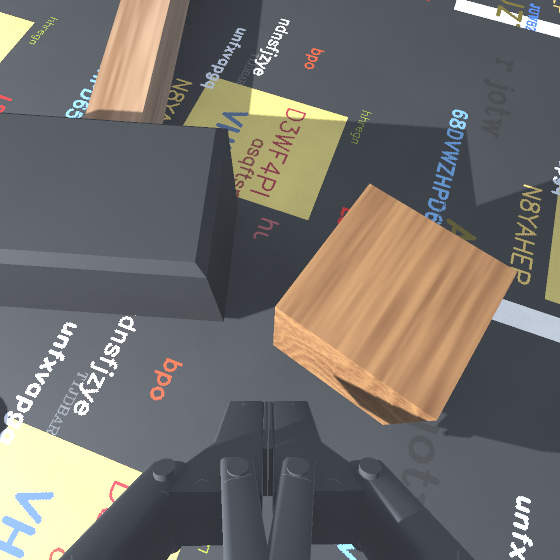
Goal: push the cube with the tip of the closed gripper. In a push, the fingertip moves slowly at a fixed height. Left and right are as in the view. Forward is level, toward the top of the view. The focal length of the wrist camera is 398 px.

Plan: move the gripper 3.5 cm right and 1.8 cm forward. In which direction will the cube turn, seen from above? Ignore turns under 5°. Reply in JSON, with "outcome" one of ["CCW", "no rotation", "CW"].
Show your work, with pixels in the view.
The push goes from [268, 424] to [386, 360].
In the view, it goes mostly right.
The center of mass is at [376, 313]. Projected to the push's height, it's at [381, 308].
The push's line passes below the center of mass.
Pushing right, below the center of mass, turns it counterclockwise.
Answer: {"outcome": "CCW"}
